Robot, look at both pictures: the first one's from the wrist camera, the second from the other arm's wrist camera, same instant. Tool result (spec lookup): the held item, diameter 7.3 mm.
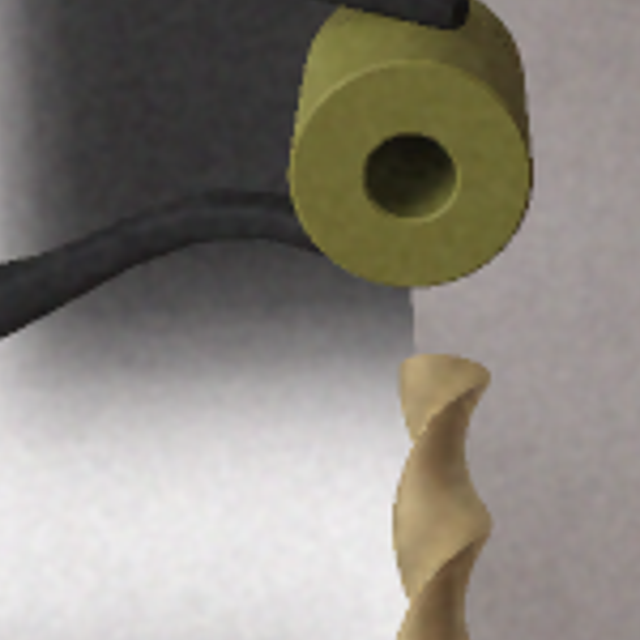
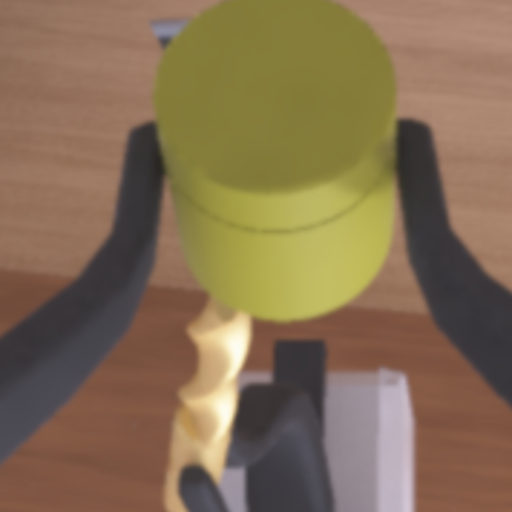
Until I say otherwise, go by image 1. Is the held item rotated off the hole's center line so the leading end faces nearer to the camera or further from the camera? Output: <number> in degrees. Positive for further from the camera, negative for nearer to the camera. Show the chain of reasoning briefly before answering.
If it were straight, the held item would be seen about 26° from end-on
It's seen about 35° from end-on
Its tail end leans 35 - 26 = 9° further from the camera, so its leading end points nearer to the camera
So: -9

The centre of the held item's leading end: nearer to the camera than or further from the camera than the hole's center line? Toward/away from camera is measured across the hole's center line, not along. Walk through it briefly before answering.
Image 1: leading end at (445, 371), hole at (411, 178)
Image 2: leading end at (225, 292), hole at (285, 221)
Let g be the gap along the axis, d the offset away from image 1's camera, and s the offset to the right in image 1
s ≈ 3.0 mm
In image 1 it looks 15.0 mm out along the axis: 0.36 g + 0.93 d - 0.02 s = 15.0
In image 2 it looks 7.1 mm out along the axis: 0.48 g - 0.09 d - 0.87 s = 7.1
Solving: g = 21.7 mm, d = 7.8 mm
So: Further

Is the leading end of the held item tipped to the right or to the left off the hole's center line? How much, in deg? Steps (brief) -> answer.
Leading end at (445, 371)
20 mm back along its center line: (442, 532)
If it were straight, that would be at (445, 498)
The difference has a component of 1.8 px to the left
At about 14.17 px/mm, that's 1.8 / 14.17 = 0.1 mm
Its tail end leans asin(0.1 / 20) = 0° that way
So: 0°

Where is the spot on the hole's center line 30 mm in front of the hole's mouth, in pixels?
(405, 328)

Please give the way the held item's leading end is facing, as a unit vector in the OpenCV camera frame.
[0.00, -0.58, 0.82]

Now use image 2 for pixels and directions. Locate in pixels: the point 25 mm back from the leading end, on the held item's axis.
(209, 385)

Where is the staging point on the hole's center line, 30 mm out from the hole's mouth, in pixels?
(296, 351)

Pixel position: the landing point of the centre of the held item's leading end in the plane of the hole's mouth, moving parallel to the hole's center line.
(209, 193)

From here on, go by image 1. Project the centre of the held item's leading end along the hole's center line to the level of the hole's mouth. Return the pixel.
(445, 260)
